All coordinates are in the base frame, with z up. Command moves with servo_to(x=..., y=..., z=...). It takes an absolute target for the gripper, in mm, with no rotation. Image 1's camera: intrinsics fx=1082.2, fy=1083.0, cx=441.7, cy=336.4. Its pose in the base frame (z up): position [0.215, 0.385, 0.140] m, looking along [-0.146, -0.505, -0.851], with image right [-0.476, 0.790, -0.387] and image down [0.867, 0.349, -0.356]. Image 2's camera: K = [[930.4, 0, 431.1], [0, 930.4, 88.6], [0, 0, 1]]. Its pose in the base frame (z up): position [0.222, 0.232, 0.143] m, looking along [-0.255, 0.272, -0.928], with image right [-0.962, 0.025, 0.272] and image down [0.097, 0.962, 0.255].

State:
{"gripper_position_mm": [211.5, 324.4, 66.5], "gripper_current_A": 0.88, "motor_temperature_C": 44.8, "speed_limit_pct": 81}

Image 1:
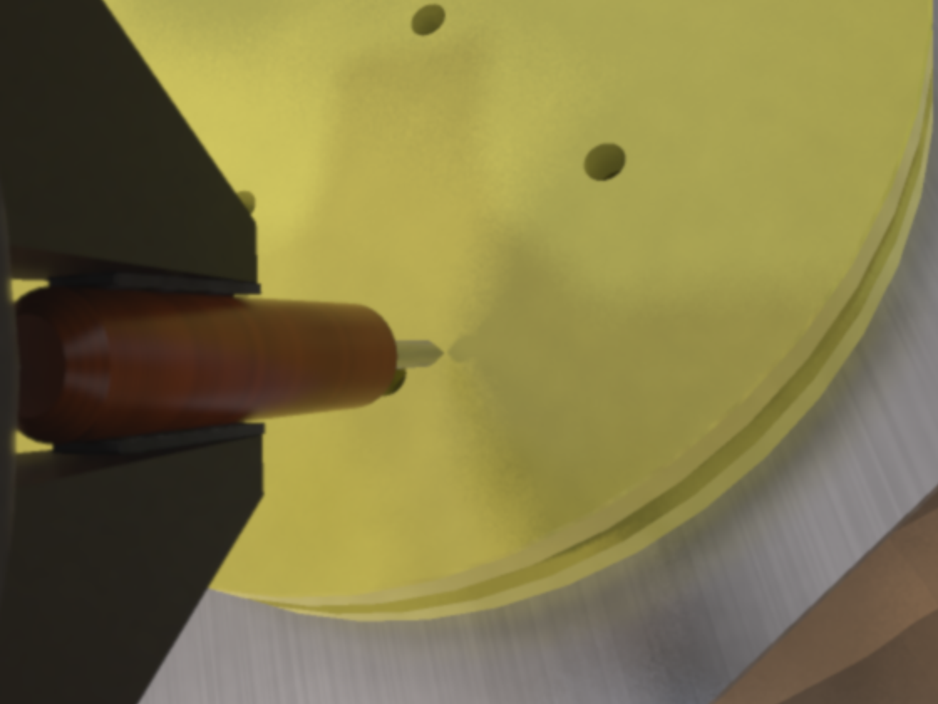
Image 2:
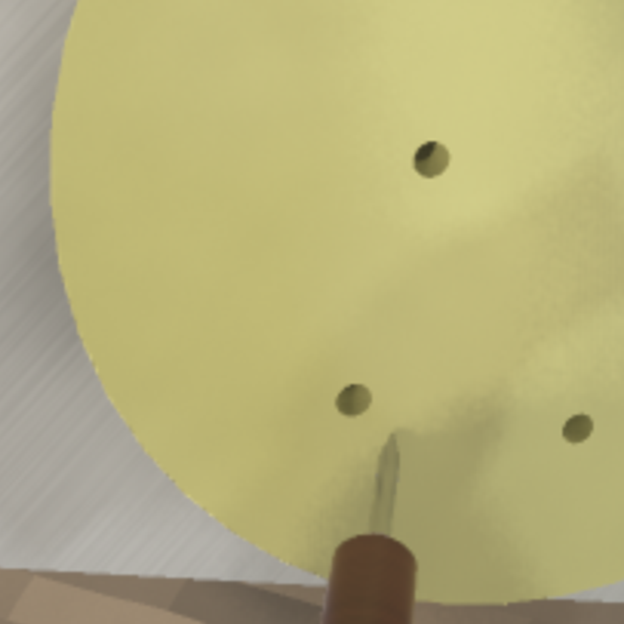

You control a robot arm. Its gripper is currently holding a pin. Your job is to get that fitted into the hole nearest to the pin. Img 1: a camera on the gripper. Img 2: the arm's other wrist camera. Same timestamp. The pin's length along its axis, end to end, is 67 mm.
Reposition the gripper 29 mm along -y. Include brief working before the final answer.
Now at [211.5, 324.4, 66.5]
Move by [0.0, -29.0, 0.0]
x: 211.5 + 0.0 = 211.5
y: 324.4 - 29.0 = 295.4
z: 66.5 + 0.0 = 66.5
So: servo_to(x=211.5, y=295.4, z=66.5)

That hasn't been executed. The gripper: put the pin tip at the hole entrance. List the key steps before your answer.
Now at [211.5, 324.4, 66.5]
Move by [5.4, -6.1, -1.0]
x: 211.5 + 5.4 = 216.9
y: 324.4 - 6.1 = 318.3
z: 66.5 - 1.0 = 65.5
So: servo_to(x=216.9, y=318.3, z=65.5)
